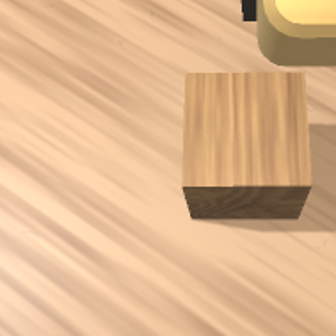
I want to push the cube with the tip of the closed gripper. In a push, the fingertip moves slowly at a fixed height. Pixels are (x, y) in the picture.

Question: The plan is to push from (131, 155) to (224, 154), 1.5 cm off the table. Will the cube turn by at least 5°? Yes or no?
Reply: No
